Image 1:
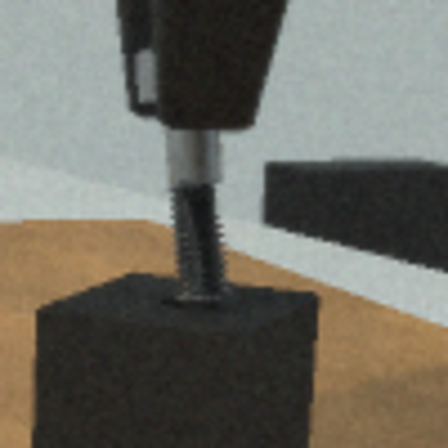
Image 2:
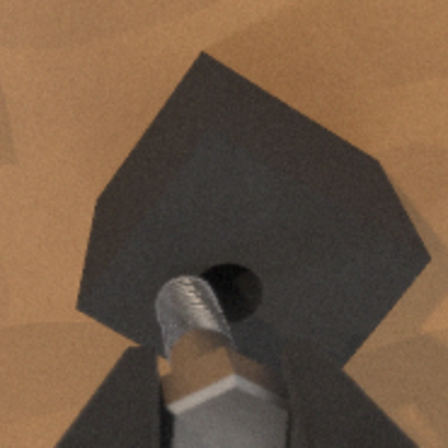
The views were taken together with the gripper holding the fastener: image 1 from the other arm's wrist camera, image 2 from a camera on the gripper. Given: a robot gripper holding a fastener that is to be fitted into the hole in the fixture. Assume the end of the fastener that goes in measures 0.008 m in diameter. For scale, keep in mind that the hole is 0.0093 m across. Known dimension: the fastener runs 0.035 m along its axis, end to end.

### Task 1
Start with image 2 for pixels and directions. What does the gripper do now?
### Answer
Tilt the fastener's back end 7° left and 5° farther from the camera, pivoting on its tip. Shift the fastener 0.6 cm right. Then slide it straight in.
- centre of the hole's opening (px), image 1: (192, 303)
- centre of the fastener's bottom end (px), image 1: (203, 299)
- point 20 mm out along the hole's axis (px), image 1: (199, 165)
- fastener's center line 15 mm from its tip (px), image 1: (196, 193)
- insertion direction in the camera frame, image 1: [-0.04, 0.96, 0.26]
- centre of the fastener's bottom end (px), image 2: (185, 302)
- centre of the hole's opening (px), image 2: (227, 293)
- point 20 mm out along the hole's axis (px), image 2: (236, 376)
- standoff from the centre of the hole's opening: 0.2 cm
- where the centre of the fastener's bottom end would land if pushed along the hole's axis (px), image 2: (185, 296)
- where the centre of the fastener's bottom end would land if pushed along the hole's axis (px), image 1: (203, 311)
